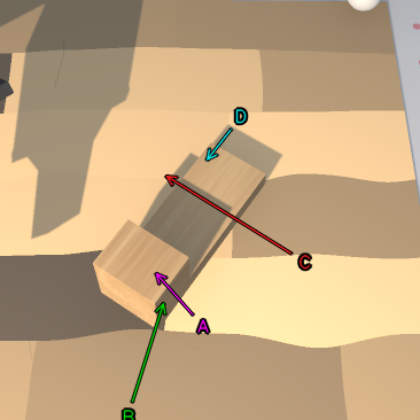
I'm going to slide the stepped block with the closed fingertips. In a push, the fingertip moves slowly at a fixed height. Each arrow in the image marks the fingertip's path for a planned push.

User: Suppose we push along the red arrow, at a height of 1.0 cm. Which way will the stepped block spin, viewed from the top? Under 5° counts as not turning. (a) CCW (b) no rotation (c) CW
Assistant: a
